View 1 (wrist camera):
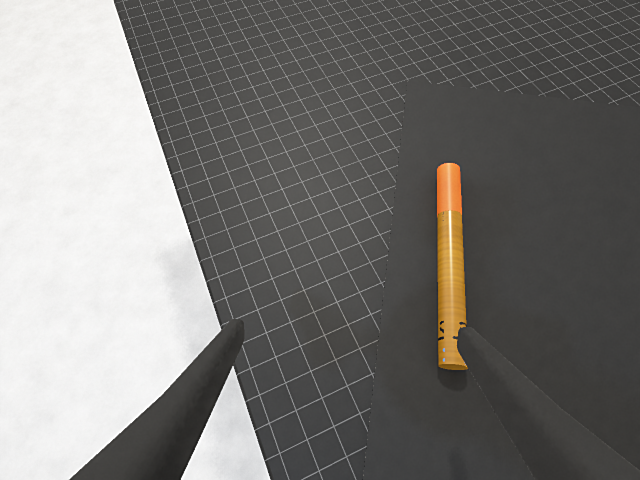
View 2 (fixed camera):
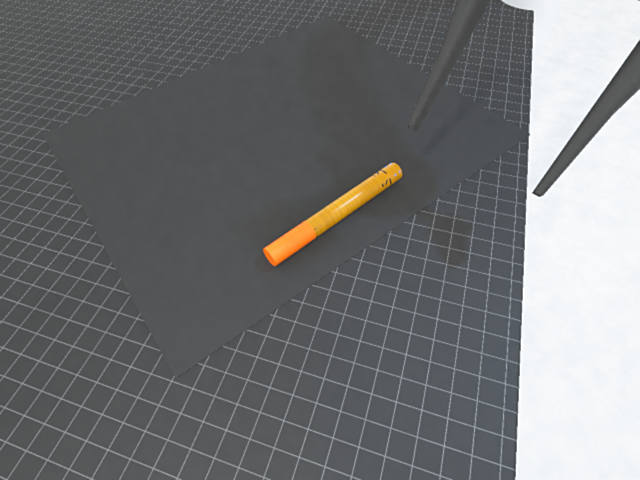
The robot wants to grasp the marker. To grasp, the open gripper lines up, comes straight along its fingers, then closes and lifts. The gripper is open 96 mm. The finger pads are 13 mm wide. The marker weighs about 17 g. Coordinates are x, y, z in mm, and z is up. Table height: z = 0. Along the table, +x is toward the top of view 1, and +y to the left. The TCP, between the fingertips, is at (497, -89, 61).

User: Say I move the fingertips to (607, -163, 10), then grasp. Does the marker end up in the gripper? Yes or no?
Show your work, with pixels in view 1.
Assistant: Open fingertips: (376, 193) and (514, 196)
Their height above the table: 10 mm
Way in: clear.
The fingers overlap it by 13 mm from their tips.
Width at the pads: 15 mm
Once gripped, the pads press on it about 5° from head-on.
Weight: about 17 g
Center of mass: (450, 255)
The pads can hold that.
Answer: Yes

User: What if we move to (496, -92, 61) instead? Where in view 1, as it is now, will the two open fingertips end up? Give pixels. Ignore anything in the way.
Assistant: (249, 332) and (463, 340)

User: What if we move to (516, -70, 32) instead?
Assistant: (222, 310) and (399, 316)

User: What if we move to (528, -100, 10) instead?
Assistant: (282, 301) and (441, 306)

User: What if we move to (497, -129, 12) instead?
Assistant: (329, 353) and (501, 359)
